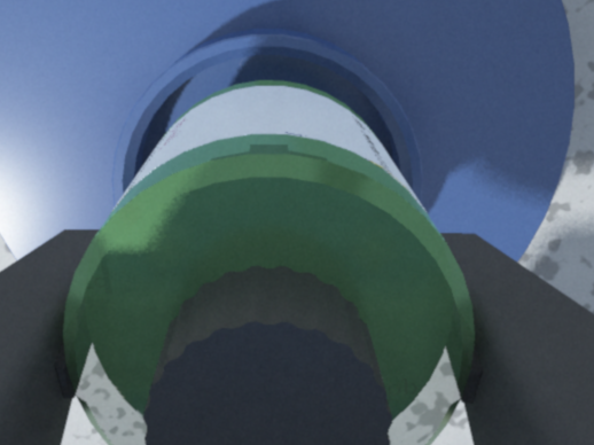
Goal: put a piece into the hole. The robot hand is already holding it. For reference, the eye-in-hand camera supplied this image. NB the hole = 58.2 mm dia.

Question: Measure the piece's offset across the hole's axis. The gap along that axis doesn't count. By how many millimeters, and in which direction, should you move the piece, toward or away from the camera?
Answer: 1.1 mm away from the camera
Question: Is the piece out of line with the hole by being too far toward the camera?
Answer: Yes
